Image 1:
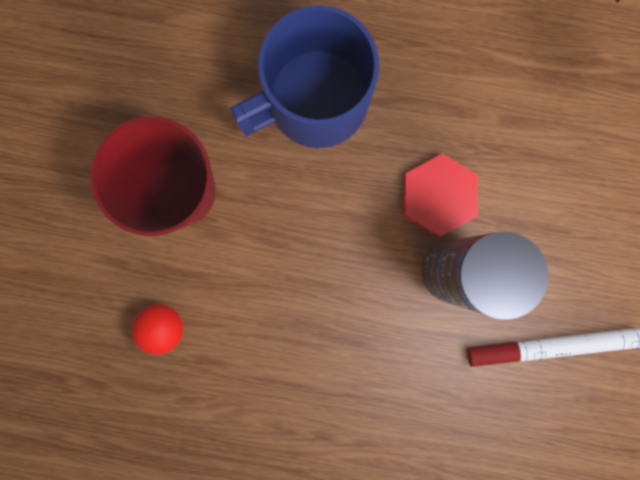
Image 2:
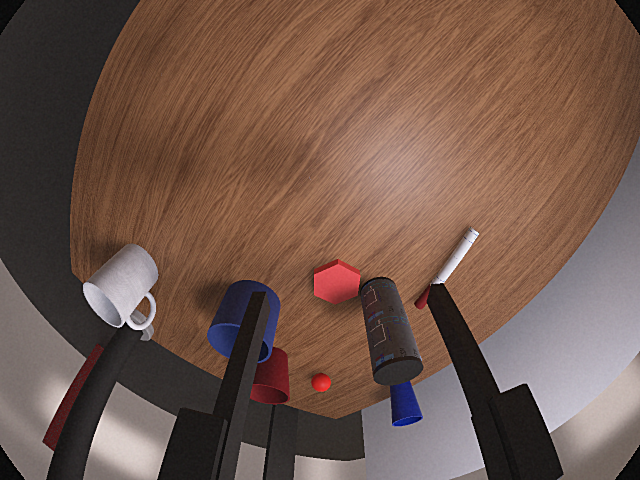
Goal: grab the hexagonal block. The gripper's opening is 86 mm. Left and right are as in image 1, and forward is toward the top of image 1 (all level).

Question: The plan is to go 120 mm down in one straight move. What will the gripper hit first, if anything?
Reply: Nothing
